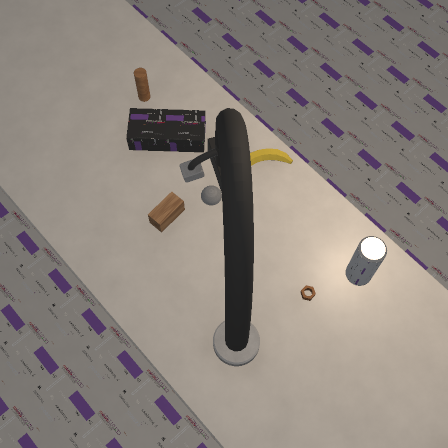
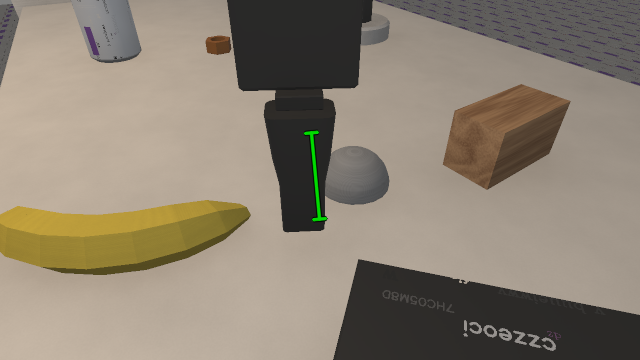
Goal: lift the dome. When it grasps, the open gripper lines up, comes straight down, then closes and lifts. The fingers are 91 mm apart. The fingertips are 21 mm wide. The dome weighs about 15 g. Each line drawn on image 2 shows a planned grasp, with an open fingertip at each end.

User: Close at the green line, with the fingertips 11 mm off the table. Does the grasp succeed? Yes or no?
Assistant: No

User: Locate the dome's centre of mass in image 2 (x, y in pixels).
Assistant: (353, 170)
